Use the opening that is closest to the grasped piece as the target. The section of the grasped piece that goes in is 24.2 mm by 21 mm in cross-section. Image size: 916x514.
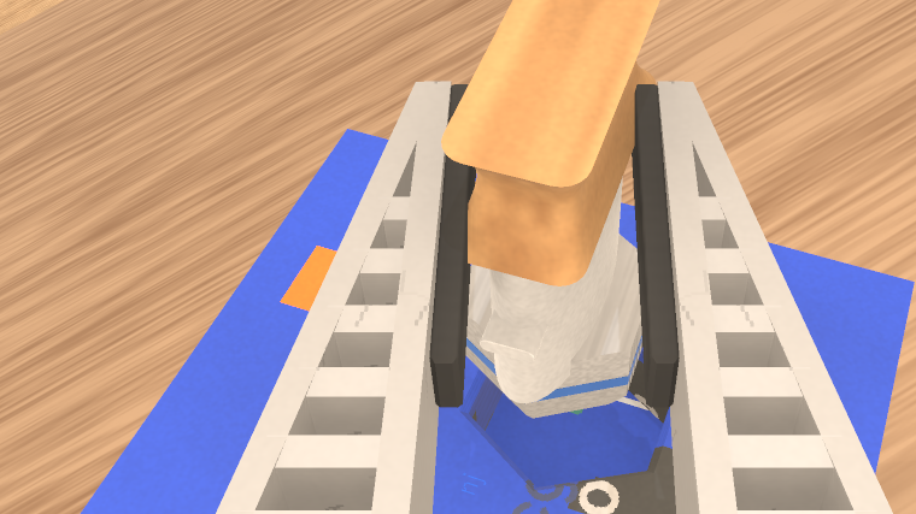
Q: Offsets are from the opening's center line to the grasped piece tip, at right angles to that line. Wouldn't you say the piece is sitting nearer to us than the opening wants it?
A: No
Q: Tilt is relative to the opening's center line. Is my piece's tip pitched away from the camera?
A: Yes.
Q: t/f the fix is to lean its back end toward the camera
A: false
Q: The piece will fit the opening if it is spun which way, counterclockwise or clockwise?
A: clockwise
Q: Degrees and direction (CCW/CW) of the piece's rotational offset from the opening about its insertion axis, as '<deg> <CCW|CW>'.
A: 2 CCW
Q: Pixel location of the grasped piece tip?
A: (556, 355)
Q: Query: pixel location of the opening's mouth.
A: (574, 393)
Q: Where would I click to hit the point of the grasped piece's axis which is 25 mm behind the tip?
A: (558, 232)
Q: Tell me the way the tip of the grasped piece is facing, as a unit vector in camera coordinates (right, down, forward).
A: [-0.01, 0.65, 0.76]
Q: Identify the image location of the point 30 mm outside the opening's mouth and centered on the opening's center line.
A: (581, 241)
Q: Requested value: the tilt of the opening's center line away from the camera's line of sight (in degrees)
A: 34 deg
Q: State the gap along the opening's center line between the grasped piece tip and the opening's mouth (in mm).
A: 6.7 mm
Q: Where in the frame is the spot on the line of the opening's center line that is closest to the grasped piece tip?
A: (575, 363)
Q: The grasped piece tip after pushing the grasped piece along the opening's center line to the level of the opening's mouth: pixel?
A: (556, 386)
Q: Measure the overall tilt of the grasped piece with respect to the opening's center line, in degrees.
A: 3 deg
